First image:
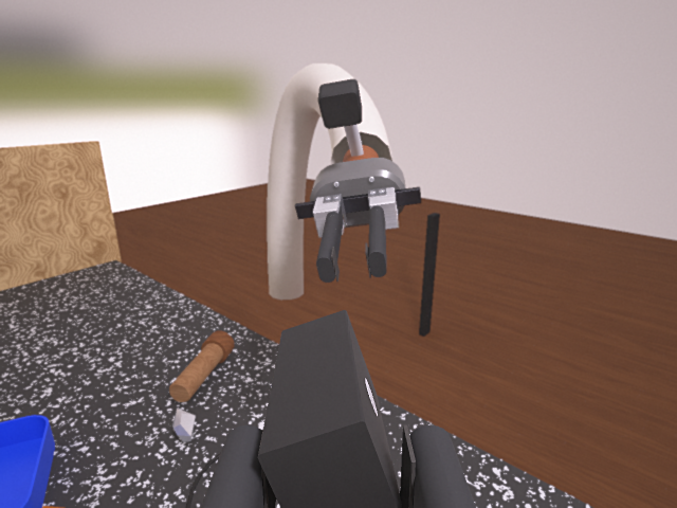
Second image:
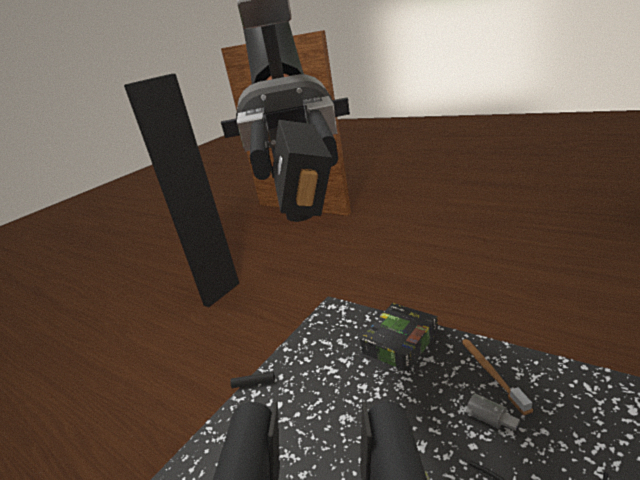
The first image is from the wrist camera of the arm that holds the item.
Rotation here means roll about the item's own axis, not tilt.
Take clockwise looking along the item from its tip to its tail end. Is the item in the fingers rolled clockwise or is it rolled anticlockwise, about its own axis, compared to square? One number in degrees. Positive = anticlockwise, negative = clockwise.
-19

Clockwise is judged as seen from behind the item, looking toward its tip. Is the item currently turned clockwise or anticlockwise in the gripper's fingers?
Anticlockwise

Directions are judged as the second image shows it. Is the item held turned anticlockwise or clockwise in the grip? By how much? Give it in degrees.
Clockwise, 19°

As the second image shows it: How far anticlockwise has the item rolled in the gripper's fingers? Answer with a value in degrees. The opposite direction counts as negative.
-19
